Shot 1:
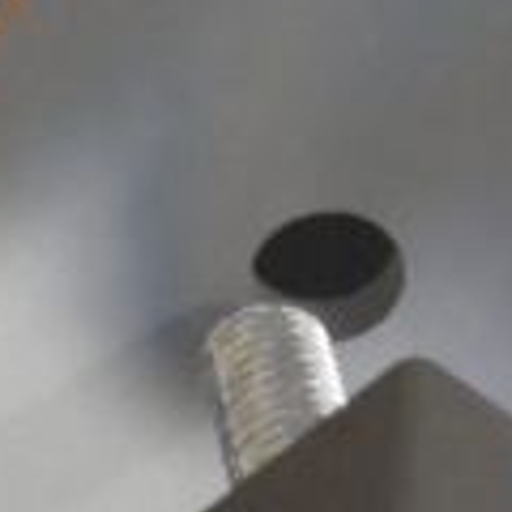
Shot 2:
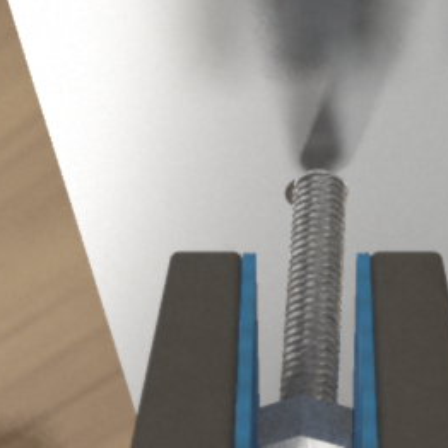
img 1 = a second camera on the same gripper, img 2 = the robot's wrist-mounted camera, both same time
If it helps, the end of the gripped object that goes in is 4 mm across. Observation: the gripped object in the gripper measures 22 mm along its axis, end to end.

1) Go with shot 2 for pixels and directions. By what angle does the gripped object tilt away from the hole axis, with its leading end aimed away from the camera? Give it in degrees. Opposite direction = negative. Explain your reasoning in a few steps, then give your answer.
If it were straight, the gripped object would be seen about 53° from end-on
It's seen about 54° from end-on
Its tail end leans 54 - 53 = 1° away from the camera, so its leading end points towards the camera
Answer: -1

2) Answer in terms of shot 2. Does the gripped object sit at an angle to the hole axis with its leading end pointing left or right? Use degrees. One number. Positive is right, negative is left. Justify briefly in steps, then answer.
Leading end at (320, 184)
20 mm back along its center line: (306, 433)
If it were straight, that would be at (333, 429)
The difference has a component of 27.4 px left
At about 15.33 px/mm, that's 27.4 / 15.33 = 1.8 mm
Its tail end leans asin(1.8 / 20) = 5° that way, so its leading end points right
Answer: 5

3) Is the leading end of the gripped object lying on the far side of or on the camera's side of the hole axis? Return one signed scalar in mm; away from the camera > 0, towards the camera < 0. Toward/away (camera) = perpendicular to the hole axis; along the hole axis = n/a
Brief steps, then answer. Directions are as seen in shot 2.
Shot 2: leading end at (320, 184), hole at (316, 192)
Shot 1: leading end at (265, 354), hole at (327, 277)
Let g be the gap along the axis, d the offset away from shot 2's camera, and s the offset to the right in shot 2
s ≈ 0.3 mm
In shot 2 it looks -0.6 mm out along the axis: 0.8 g + 0.6 d = -0.6
In shot 1 it looks 2.0 mm out along the axis: 0.56 g - 0.56 d - 0.61 s = 2.0
Solving: g = 1.2 mm, d = -2.7 mm
Answer: -2.7
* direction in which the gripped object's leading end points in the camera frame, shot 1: [-0.18, -0.47, 0.86]
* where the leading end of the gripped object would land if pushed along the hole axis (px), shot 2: (319, 170)
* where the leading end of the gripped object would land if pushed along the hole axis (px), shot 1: (261, 331)
